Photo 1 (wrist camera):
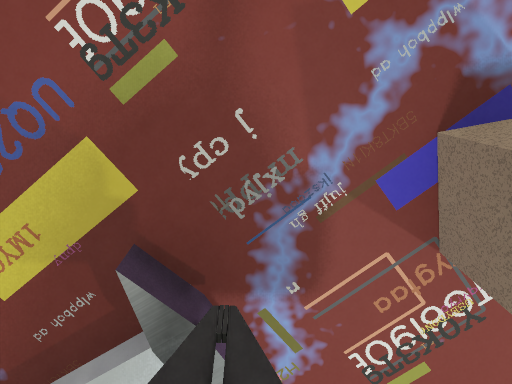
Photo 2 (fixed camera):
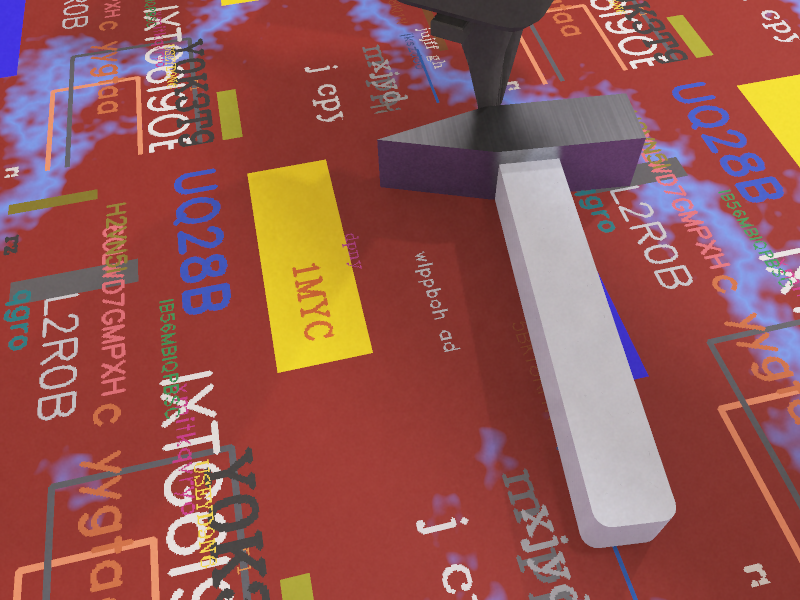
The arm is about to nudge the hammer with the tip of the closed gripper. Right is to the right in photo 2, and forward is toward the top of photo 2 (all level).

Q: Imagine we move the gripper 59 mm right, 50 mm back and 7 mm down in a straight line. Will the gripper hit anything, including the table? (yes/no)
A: yes
